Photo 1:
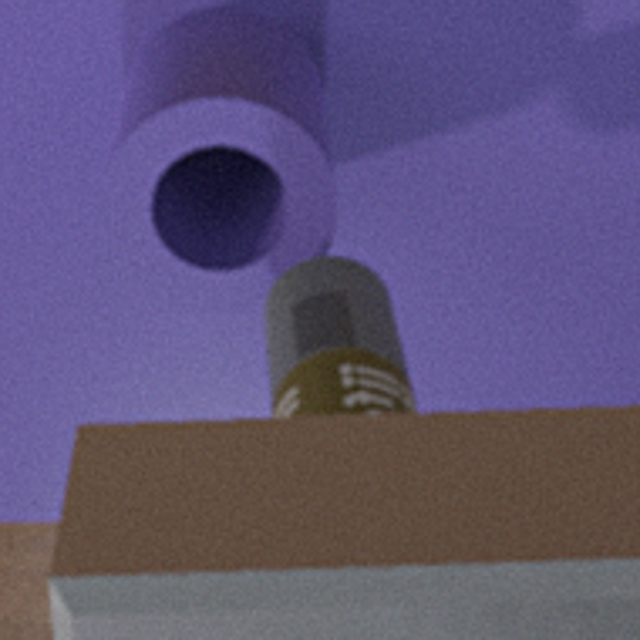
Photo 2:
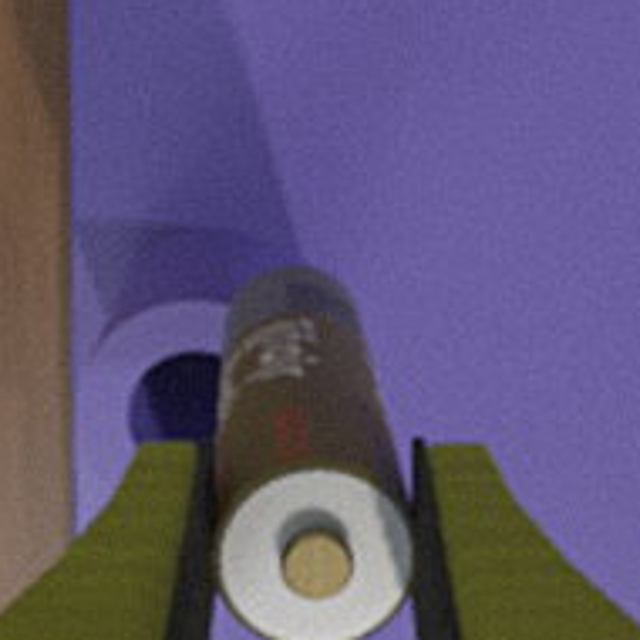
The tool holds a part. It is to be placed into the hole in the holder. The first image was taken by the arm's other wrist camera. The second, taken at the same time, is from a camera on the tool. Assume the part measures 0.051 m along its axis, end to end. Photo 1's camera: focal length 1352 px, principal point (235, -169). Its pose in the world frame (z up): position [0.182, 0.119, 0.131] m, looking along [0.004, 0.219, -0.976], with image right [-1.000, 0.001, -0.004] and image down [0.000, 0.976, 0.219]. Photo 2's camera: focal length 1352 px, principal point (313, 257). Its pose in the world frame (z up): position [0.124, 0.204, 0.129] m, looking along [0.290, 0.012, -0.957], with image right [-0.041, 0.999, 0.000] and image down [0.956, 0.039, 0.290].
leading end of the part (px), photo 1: (327, 310)
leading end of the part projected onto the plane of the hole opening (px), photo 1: (325, 289)
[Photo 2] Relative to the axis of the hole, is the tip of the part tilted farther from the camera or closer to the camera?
farther
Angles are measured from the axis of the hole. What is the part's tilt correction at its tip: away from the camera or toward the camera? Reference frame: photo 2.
The tip needs 2° toward the camera.
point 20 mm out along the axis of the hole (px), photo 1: (216, 309)
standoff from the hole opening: 0.4 cm
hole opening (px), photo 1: (219, 209)
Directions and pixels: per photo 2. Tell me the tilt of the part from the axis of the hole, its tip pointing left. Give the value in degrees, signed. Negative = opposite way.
+2
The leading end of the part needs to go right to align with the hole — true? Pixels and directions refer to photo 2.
no
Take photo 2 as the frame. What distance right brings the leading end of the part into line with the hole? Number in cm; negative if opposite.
-0.9
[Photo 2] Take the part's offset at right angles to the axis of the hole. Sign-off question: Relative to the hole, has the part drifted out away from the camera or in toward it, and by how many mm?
In toward the camera, 13 mm
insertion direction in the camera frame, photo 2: [0.00, -0.29, 0.96]
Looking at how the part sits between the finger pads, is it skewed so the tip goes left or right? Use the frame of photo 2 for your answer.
left
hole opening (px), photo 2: (198, 417)
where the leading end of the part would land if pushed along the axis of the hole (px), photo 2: (293, 316)
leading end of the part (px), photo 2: (293, 330)
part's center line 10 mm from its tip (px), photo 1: (337, 369)
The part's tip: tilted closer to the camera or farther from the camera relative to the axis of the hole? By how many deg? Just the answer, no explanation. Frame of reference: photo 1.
closer, 3 deg
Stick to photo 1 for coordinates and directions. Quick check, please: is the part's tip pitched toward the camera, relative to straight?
Yes
